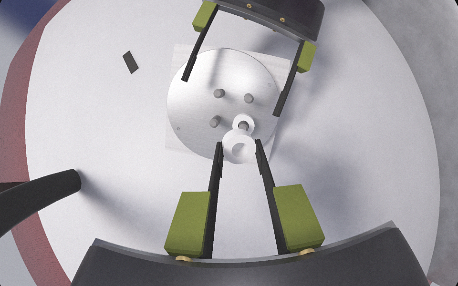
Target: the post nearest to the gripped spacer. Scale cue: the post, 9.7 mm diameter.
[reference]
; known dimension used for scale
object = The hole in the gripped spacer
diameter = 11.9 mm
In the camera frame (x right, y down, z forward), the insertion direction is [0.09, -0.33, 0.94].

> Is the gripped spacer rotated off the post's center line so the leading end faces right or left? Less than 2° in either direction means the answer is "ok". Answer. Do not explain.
left
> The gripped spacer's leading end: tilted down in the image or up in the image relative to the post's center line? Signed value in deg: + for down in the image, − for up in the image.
-6.9
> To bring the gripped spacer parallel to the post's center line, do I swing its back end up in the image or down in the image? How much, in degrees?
up, 6.9°
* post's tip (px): (243, 129)
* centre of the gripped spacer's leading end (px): (237, 142)
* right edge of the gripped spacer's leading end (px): (252, 141)
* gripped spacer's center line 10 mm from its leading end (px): (239, 148)
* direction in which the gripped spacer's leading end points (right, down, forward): [-0.11, -0.44, 0.89]
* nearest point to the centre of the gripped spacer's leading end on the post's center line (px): (243, 141)
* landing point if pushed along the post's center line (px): (238, 129)
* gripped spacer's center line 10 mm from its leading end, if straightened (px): (236, 147)
